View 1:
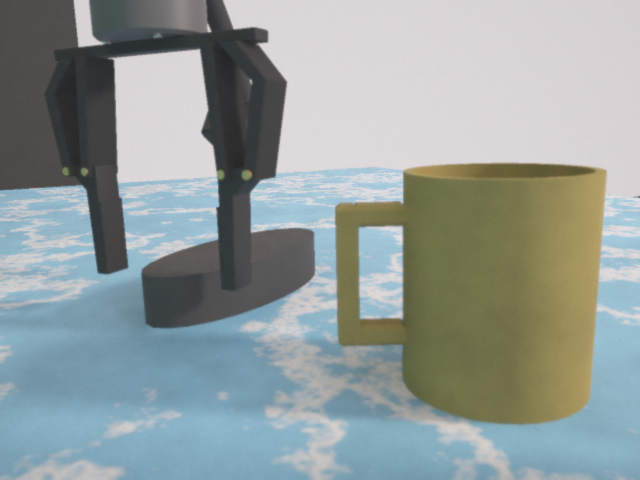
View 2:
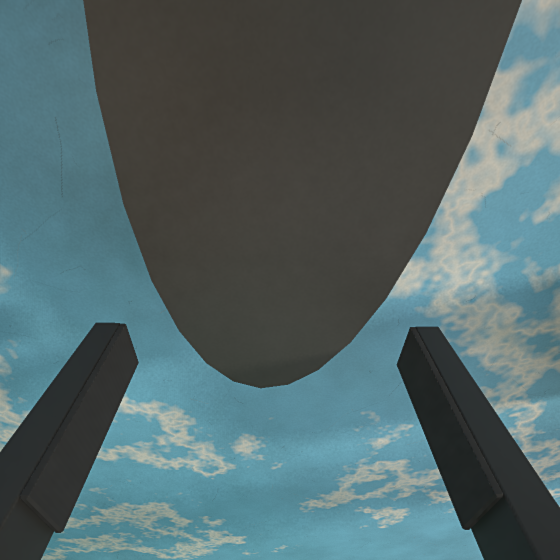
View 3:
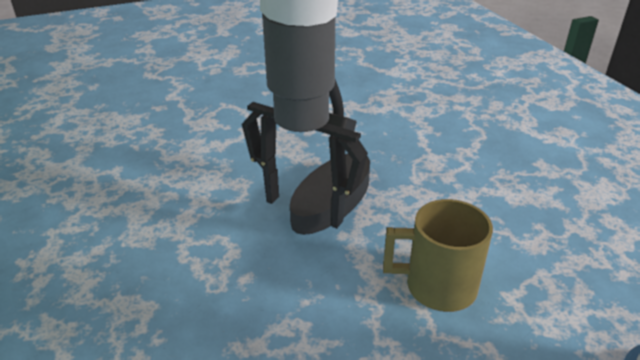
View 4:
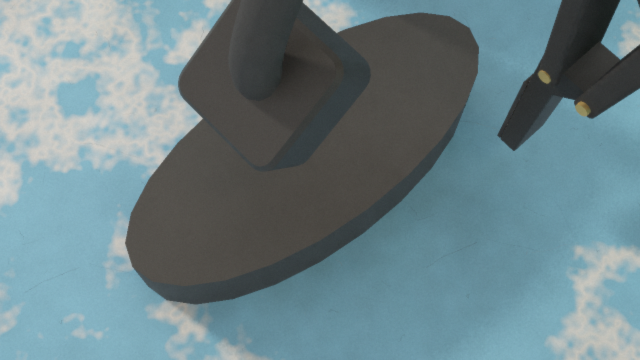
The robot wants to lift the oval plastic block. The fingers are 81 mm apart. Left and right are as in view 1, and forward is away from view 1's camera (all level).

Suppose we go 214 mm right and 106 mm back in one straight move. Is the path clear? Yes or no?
No
